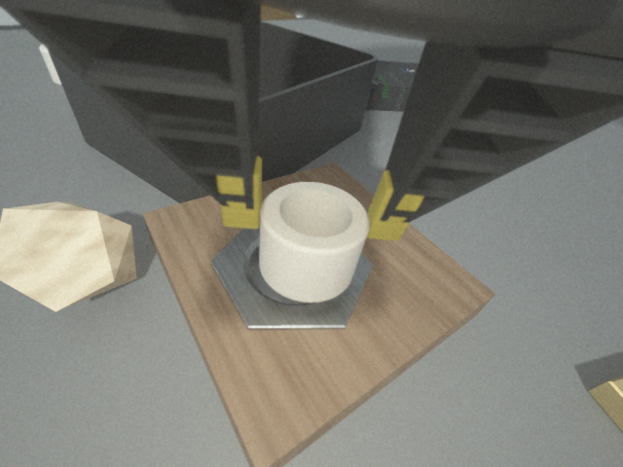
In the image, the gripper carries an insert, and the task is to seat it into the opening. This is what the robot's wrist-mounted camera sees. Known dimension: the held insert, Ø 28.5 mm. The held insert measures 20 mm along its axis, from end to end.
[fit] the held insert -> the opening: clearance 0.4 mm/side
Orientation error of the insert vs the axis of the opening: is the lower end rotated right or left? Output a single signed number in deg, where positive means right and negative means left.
0
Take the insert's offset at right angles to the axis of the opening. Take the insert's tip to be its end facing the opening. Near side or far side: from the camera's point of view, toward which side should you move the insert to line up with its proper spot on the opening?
Far side
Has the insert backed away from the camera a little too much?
No
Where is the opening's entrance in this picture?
(294, 262)
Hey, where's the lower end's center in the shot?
(307, 262)
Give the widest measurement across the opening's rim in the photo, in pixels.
91 px
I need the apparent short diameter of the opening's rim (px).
69 px
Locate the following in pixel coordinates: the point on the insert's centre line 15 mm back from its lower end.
(313, 225)
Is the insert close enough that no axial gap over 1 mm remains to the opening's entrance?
No
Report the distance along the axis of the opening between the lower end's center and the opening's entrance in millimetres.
5 mm
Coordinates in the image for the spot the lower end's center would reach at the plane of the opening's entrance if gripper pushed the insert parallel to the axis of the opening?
(305, 272)
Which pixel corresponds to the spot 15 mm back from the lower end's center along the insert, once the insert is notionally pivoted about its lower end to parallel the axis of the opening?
(313, 225)
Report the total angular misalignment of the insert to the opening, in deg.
0°
